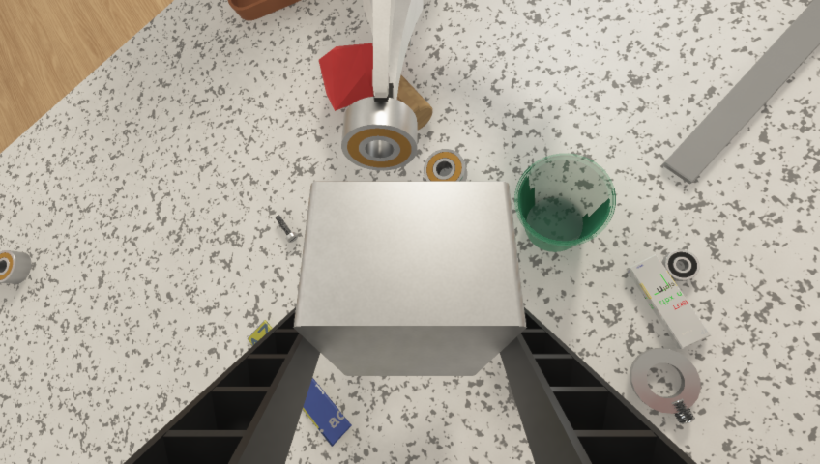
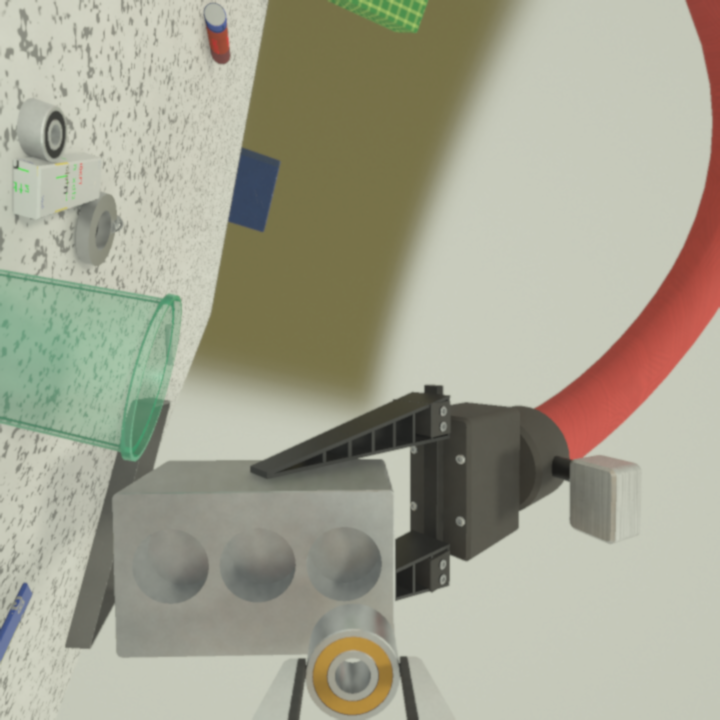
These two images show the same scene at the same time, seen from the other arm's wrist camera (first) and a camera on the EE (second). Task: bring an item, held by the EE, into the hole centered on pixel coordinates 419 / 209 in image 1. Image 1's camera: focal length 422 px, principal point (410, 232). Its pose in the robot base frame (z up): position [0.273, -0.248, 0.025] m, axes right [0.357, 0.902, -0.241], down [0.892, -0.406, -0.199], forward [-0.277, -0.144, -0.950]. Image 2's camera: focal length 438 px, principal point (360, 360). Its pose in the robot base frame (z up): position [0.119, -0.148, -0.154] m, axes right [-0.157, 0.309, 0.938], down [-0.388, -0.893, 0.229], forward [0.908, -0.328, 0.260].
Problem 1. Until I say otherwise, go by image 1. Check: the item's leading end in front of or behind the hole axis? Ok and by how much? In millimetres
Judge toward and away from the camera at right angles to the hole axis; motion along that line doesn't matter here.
2.4 mm in front
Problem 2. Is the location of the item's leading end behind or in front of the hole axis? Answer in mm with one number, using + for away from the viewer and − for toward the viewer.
-2.4
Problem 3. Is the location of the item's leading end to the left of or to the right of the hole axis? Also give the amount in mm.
13.7 mm left
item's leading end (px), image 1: (379, 149)
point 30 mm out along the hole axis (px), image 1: (419, 135)
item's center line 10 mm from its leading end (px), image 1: (380, 126)
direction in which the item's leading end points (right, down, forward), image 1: [0.00, 0.90, -0.43]
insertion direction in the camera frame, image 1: [0.00, 0.90, -0.43]
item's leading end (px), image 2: (352, 646)
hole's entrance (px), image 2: (344, 564)
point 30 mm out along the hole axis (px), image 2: (342, 618)
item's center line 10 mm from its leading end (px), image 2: (352, 671)
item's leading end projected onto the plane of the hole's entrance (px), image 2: (352, 602)
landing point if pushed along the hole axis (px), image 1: (377, 205)
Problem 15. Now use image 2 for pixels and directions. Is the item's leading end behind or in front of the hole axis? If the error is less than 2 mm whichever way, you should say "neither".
behind
